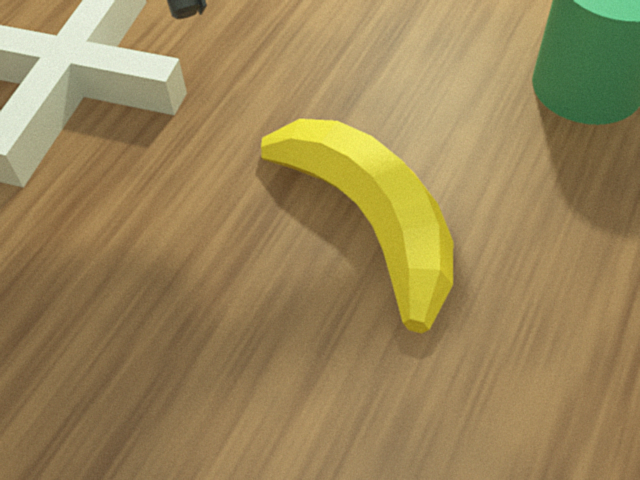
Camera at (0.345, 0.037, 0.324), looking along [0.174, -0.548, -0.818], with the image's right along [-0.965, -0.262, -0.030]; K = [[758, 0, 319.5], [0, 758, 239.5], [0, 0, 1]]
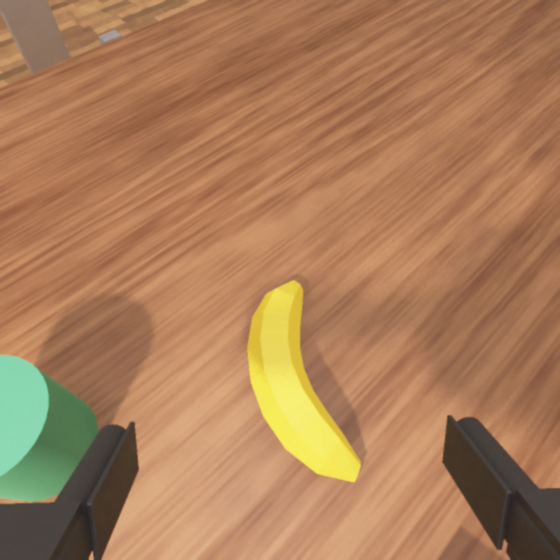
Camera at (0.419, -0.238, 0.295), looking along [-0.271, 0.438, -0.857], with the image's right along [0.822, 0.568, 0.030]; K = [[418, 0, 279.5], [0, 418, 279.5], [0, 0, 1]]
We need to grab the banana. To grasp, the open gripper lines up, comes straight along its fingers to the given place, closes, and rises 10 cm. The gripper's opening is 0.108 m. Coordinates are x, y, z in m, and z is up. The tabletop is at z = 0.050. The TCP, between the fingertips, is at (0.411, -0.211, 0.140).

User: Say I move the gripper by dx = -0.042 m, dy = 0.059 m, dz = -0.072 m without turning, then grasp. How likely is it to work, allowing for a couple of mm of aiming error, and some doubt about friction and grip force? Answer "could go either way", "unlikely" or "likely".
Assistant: could go either way

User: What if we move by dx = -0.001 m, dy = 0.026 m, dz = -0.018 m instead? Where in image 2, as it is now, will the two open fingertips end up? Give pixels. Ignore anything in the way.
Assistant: (193, 397) and (451, 392)

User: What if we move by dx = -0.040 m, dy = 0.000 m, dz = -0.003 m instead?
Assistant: (62, 383) and (346, 378)

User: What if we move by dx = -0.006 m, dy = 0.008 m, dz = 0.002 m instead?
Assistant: (140, 415) and (440, 409)

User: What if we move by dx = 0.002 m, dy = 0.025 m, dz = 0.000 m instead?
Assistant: (190, 390) and (476, 385)
